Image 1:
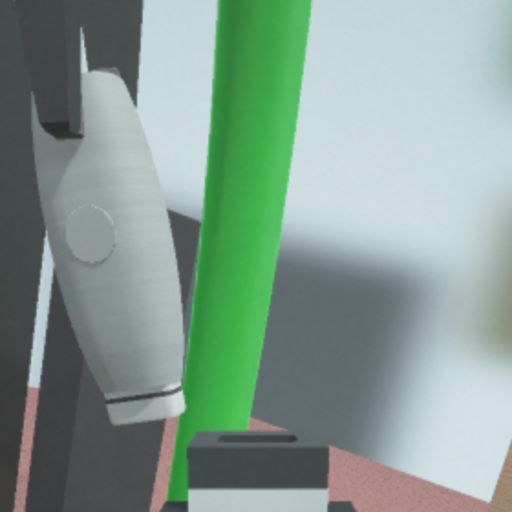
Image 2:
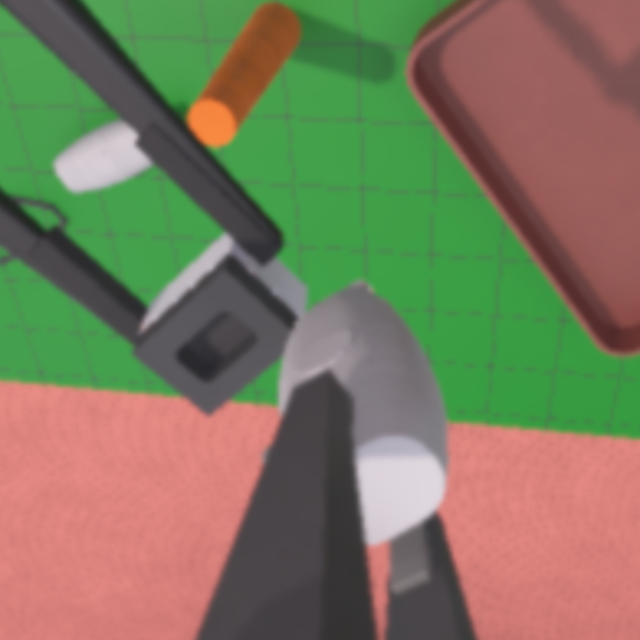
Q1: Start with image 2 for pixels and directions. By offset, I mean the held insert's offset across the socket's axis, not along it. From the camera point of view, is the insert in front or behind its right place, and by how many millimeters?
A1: In front, 13 mm
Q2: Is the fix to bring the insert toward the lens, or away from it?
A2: Away from the lens, 13 mm.
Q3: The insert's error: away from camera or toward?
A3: Toward the camera.
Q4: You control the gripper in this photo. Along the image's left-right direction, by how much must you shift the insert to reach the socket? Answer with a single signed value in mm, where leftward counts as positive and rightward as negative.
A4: +23 mm
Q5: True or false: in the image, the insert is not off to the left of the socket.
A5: True
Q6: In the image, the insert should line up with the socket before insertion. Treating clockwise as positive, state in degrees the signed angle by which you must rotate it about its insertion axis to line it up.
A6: -10°
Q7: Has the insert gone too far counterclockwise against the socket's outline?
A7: No
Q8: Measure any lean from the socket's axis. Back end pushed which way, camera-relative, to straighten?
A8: Away from the camera.
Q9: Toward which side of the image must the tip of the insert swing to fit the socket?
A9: Right
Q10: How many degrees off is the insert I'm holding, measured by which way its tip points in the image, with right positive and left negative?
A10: -4°
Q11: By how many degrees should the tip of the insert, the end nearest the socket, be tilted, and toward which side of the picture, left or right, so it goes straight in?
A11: 4° to the right
